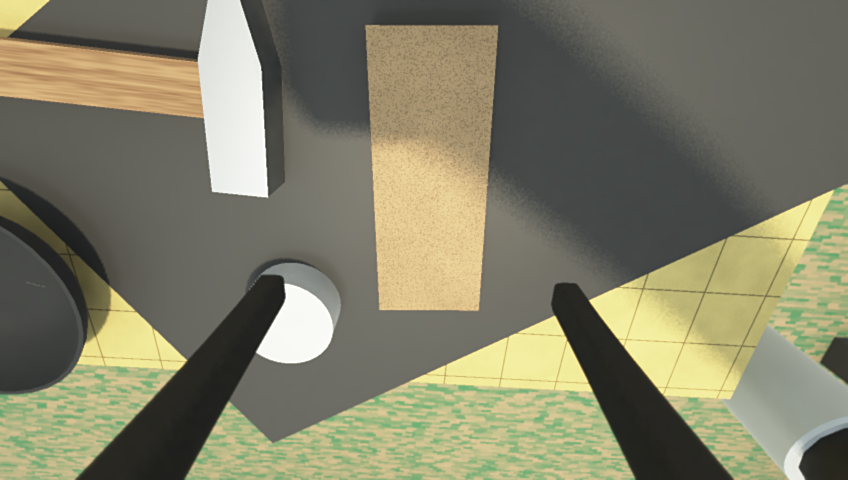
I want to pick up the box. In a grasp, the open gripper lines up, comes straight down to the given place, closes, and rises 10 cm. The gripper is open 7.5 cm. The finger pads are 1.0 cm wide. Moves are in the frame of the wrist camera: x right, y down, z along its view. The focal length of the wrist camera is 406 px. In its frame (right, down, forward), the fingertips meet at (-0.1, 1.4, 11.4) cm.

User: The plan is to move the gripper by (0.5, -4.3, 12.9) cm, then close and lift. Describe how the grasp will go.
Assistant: The fingers miss it, and close on air.
